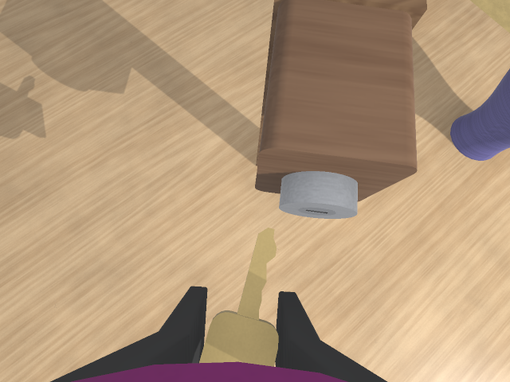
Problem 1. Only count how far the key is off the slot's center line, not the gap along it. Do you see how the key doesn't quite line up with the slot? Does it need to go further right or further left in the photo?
It needs to go further right.
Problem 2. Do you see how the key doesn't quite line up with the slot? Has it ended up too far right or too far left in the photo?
It's ended up too far left.
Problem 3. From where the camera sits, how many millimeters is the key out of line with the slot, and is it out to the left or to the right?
15.8 mm, to the left
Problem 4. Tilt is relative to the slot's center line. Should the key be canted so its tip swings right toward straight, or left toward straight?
Left
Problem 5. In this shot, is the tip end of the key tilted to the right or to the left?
It's tilted to the right.
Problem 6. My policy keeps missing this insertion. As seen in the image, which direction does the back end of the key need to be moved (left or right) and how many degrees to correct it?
Right, 8 degrees
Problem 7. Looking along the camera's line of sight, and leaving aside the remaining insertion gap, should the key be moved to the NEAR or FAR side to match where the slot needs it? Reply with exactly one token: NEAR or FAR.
FAR
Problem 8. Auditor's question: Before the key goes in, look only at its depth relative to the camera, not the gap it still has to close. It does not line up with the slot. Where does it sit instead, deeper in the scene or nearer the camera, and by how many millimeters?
Nearer the camera, 5.2 mm
